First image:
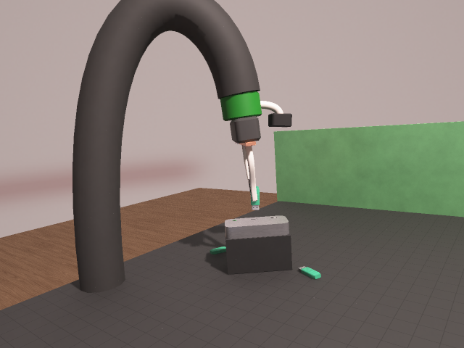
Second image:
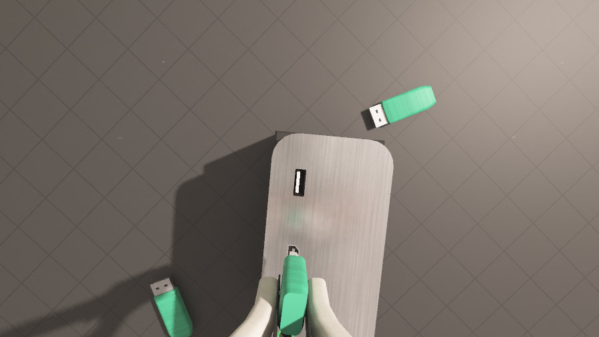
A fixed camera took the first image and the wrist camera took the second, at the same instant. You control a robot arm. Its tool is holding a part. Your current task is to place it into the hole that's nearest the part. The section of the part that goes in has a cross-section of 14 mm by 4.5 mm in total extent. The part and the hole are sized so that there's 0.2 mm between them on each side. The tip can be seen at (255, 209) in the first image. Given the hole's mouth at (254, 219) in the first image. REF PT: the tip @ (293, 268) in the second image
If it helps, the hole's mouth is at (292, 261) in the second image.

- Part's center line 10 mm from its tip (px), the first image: (255, 204)
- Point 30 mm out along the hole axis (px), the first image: (253, 203)
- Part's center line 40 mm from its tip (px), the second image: (292, 308)
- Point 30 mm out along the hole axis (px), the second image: (292, 287)
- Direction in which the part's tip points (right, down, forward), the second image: [-0.02, -0.04, 1.00]
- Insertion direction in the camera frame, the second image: [-0.02, -0.08, 1.00]
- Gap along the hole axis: 18.3 mm
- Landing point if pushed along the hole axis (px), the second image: (292, 254)
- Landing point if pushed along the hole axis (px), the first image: (255, 219)

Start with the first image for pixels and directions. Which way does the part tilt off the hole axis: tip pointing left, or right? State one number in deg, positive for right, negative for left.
-3

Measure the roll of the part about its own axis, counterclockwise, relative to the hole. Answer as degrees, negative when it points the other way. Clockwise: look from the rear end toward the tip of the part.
-2

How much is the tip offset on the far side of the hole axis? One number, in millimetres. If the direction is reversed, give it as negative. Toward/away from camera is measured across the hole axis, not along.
0.3

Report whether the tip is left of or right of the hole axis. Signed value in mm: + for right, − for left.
3.2

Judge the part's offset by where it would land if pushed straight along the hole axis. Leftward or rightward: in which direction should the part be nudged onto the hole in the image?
Leftward

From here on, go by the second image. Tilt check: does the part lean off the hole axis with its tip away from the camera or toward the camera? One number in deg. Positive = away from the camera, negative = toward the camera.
3

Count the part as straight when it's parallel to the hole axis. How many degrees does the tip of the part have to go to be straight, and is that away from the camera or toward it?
3°, toward the camera
